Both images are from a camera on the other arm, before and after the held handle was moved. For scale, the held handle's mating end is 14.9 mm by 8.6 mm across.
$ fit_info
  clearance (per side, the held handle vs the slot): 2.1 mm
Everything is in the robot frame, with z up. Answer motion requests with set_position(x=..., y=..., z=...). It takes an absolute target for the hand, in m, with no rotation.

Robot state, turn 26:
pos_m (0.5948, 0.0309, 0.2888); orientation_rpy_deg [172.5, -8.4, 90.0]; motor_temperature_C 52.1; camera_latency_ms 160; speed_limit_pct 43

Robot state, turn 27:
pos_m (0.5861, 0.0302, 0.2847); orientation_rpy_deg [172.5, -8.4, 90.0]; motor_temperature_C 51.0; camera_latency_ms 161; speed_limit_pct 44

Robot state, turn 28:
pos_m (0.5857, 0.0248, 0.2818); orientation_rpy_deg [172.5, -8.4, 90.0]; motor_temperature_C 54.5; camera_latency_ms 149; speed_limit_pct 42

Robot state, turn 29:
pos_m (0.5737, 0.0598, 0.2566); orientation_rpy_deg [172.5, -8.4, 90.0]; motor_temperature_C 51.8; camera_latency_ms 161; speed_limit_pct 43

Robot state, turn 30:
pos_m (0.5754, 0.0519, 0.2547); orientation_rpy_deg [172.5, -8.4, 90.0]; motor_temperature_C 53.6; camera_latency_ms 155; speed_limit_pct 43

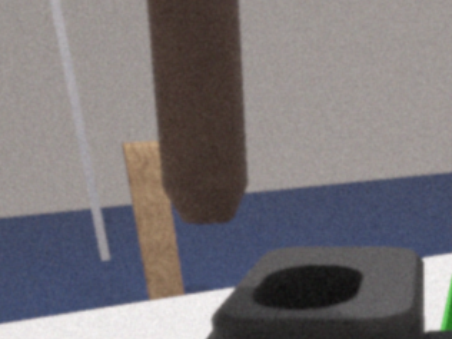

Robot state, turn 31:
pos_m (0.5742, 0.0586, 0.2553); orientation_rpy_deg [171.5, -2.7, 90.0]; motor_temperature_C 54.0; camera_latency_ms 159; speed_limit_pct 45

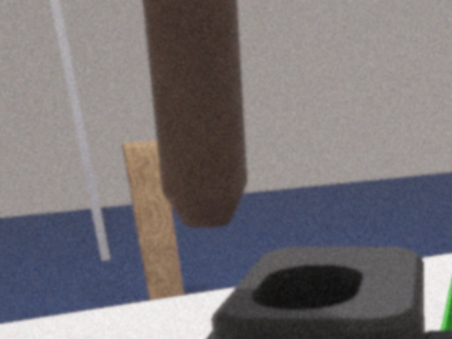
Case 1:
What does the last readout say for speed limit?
45%
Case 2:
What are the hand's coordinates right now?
(0.5742, 0.0586, 0.2553)
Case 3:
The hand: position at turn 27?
(0.5861, 0.0302, 0.2847)
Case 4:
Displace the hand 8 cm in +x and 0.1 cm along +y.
set_position(x=0.6542, y=0.0596, z=0.2553)
